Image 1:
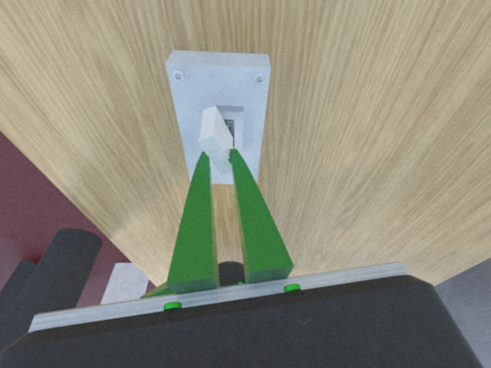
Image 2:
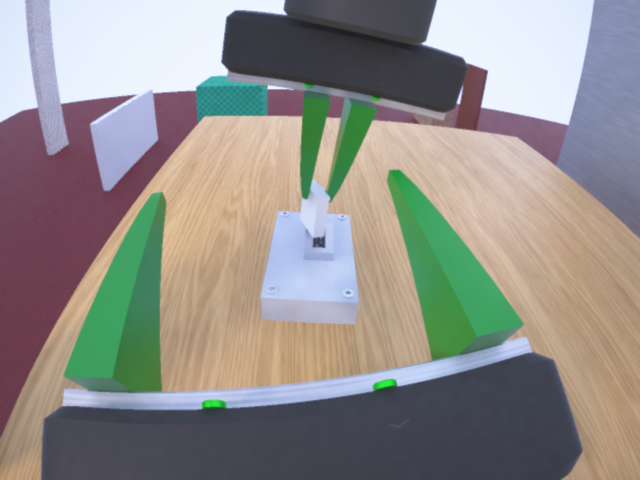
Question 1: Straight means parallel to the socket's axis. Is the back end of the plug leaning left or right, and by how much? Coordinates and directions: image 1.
Right, 2°
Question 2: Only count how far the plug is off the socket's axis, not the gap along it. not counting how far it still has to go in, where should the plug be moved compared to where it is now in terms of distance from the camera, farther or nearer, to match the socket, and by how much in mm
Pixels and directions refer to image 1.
farther, 8.1 mm
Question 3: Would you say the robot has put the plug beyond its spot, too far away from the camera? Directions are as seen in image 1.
No
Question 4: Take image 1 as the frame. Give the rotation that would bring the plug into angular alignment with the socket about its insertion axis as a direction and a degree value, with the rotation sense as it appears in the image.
clockwise 24 deg
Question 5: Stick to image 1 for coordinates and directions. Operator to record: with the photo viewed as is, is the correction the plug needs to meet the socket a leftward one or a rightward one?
Rightward
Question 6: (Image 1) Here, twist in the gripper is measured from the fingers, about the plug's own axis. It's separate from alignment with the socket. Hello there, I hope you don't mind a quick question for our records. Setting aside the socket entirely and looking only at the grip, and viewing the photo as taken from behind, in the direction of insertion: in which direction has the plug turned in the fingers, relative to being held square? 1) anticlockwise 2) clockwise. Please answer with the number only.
1
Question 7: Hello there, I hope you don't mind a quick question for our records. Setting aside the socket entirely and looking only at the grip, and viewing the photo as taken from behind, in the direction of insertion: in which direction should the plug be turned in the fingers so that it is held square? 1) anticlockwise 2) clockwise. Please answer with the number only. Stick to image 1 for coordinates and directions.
2
